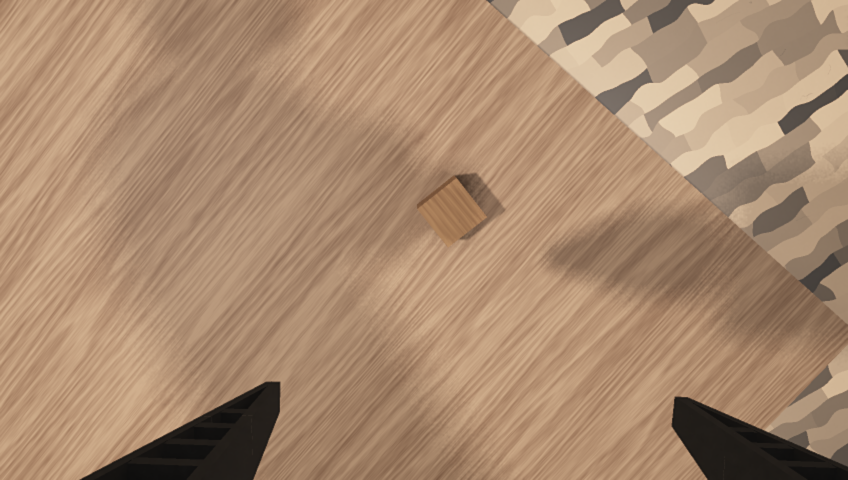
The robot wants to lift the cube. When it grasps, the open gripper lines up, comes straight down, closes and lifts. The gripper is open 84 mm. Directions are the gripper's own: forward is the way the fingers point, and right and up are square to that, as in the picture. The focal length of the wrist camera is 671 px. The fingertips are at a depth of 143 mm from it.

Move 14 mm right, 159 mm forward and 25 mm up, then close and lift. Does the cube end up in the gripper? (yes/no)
yes

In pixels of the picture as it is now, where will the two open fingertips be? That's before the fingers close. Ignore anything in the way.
[384, 207] and [573, 215]

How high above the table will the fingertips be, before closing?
10 mm

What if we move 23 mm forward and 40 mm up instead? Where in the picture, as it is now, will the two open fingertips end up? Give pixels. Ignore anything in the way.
[301, 199] and [652, 214]

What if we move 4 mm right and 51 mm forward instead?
[329, 329] and [619, 340]

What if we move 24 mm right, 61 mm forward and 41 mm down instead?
[396, 449] and [663, 458]

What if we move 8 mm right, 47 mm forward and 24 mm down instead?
[341, 413] and [632, 423]

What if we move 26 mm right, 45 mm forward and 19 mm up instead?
[407, 270] and [711, 283]
